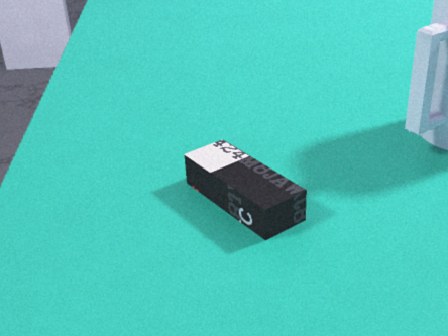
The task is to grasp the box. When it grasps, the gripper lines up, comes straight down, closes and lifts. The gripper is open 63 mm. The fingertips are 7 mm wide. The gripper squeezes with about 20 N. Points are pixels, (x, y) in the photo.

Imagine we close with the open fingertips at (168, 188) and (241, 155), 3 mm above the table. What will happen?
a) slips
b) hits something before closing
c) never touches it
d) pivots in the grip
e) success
e
